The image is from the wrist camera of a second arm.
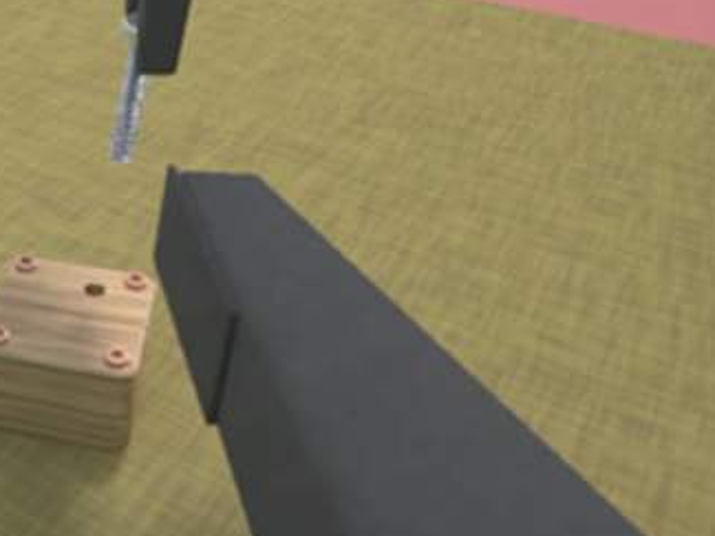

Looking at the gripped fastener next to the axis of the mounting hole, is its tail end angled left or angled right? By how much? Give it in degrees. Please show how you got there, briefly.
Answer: Tip at (119, 157)
20 mm back along its center line: (133, 90)
If it were straight, that would be at (124, 87)
The difference has a component of 8.8 px right
At about 4.13 px/mm, that's 8.8 / 4.13 = 2.1 mm
Its tail end leans asin(2.1 / 20) = 6° that way, so its tip points left
Final answer: Right, 6 degrees
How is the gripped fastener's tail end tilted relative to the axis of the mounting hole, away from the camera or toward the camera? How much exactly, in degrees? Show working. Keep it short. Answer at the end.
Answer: If it were straight, the gripped fastener would be seen about 59° from end-on
It's seen about 57° from end-on
Its tail end leans 59 - 57 = 2° toward the camera, so its tip points away from the camera
Final answer: Toward, 2 degrees
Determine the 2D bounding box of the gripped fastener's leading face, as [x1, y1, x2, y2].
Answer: [108, 151, 130, 163]
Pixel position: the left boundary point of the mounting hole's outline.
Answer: (83, 288)
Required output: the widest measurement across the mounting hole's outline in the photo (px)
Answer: 22 px
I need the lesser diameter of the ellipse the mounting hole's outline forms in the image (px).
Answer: 14 px
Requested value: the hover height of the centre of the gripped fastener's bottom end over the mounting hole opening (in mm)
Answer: 42.2 mm
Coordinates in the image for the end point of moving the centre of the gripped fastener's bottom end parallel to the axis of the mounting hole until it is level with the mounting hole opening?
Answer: (109, 285)
